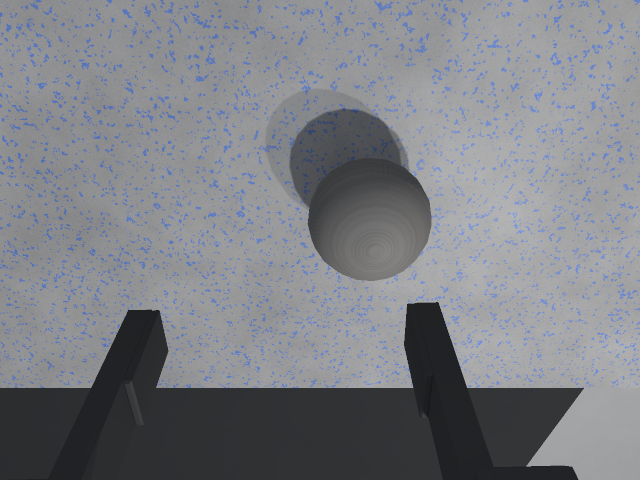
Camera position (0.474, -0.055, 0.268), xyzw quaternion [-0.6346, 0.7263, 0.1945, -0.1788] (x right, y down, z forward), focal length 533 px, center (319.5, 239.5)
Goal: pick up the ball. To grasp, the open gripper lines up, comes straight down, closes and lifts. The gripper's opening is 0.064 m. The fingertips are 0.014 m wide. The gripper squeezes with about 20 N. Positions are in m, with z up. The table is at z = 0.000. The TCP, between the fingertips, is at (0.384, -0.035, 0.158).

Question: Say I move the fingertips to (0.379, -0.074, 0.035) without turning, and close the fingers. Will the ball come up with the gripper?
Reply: No

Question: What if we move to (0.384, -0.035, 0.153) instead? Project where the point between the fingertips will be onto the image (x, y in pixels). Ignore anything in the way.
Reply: (285, 316)

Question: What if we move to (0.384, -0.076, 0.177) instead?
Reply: (455, 361)

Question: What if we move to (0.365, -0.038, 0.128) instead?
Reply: (305, 312)

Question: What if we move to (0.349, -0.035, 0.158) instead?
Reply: (304, 418)

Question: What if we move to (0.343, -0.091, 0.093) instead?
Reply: (445, 286)

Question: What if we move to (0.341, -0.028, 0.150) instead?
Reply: (286, 417)

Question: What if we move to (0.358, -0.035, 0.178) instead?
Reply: (298, 456)
